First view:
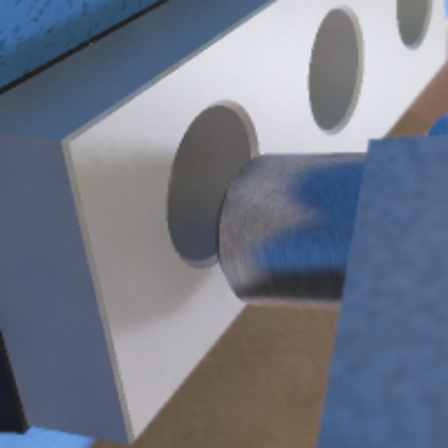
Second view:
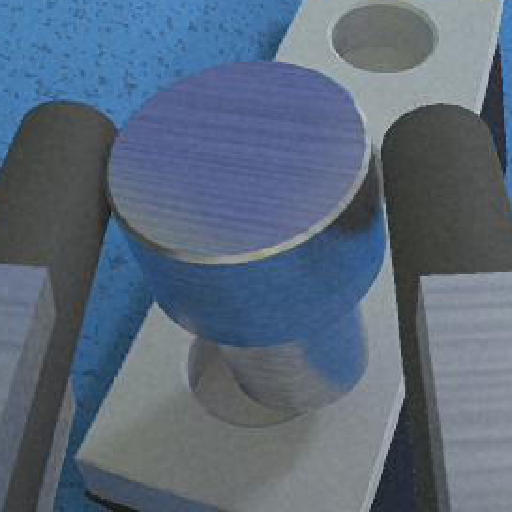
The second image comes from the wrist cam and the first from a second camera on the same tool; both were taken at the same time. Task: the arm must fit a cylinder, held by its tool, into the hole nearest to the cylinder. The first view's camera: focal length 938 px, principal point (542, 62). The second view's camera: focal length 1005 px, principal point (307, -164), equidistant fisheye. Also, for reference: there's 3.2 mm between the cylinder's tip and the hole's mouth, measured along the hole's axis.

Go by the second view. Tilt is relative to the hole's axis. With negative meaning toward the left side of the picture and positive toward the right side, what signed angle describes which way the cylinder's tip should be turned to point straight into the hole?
-9°

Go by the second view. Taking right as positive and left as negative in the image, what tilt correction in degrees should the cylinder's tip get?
-9°

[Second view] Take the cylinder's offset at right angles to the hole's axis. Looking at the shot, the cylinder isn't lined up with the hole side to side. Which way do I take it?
Left

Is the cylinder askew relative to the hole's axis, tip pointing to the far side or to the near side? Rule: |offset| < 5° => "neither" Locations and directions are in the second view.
neither

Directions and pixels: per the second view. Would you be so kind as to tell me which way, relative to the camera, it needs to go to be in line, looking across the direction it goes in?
Away from the camera

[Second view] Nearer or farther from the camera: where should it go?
farther
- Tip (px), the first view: (252, 229)
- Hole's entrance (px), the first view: (217, 183)
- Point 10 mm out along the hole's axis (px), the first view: (299, 193)
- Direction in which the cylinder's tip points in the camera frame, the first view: [-0.96, 0.04, 0.29]
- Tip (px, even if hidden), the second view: (301, 358)
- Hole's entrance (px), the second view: (255, 362)
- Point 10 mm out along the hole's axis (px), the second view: (252, 323)
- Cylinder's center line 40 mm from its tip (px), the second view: (235, 153)
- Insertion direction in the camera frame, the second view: [0.00, 0.85, 0.52]
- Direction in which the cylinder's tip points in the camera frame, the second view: [0.15, 0.85, 0.50]
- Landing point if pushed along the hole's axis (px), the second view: (301, 370)
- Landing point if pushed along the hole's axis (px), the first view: (226, 225)
